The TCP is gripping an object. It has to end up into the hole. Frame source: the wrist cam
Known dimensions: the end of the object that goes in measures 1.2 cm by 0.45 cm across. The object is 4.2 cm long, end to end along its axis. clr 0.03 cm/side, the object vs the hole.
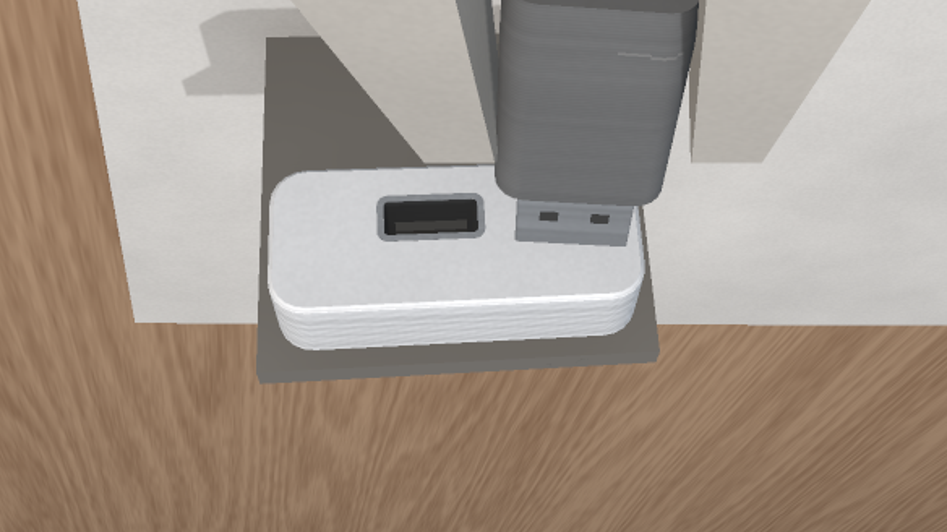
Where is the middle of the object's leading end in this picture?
(571, 227)
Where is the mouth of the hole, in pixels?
(431, 216)
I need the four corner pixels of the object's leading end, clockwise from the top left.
(516, 206), (626, 212), (626, 248), (514, 242)
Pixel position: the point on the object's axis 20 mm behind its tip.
(585, 120)
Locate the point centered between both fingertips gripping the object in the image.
(594, 127)
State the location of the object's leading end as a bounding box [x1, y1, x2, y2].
[514, 206, 626, 248]
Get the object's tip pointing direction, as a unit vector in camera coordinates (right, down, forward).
[-0.11, 0.53, 0.84]
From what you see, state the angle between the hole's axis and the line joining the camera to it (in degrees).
27
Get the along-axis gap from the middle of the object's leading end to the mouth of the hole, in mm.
33.9
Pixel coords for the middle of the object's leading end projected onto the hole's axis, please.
(424, 78)
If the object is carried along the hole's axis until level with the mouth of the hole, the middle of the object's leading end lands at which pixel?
(552, 345)
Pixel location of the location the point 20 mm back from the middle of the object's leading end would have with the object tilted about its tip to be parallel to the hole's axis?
(586, 131)
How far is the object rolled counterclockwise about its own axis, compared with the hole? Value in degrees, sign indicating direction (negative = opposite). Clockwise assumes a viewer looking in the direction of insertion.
-6
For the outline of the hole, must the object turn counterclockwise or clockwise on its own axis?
Counterclockwise
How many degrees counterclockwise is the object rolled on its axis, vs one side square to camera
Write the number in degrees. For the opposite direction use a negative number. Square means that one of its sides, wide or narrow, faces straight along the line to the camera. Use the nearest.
5
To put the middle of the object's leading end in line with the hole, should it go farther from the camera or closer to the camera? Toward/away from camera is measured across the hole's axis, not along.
Farther
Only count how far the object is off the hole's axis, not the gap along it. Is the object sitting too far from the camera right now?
No
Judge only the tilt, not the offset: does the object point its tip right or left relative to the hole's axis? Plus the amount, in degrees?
0°
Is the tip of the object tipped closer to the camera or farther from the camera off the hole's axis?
Closer
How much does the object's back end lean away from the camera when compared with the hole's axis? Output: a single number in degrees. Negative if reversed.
4
